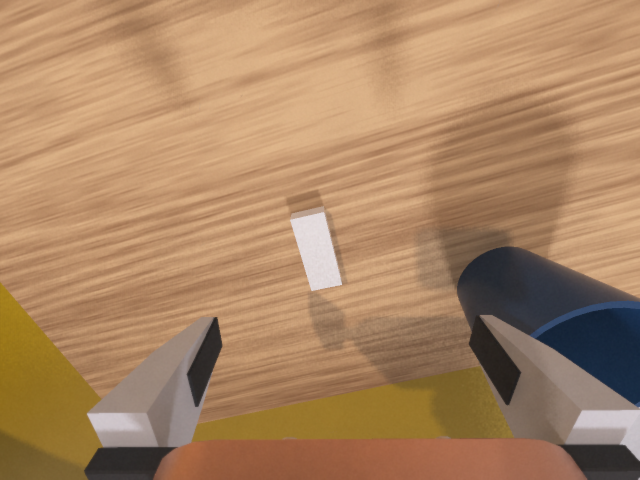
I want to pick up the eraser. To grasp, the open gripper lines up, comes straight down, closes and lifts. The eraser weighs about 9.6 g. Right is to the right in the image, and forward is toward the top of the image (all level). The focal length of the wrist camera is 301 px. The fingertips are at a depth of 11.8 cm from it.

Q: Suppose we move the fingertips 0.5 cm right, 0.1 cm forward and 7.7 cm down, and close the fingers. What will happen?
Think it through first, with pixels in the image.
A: Open fingertips: (265, 244) and (423, 243)
Their height above the table: 0.8 cm
Way in: clear.
The fingers overlap it by 0.4 cm from their tips.
Width at the pads: 2.1 cm
Once gripped, the pads press on it head-on.
Weight: about 9.6 g
Center of mass: (317, 249), 0.5 cm horizontally from the middle of where it's gripped
The pads can hold that.
Answer: It's held firmly, and lifts cleanly.

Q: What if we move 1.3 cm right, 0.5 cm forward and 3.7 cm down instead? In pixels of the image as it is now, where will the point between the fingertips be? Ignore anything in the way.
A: (366, 271)

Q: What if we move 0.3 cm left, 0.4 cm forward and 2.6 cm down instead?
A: (334, 285)

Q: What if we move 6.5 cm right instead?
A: (511, 330)
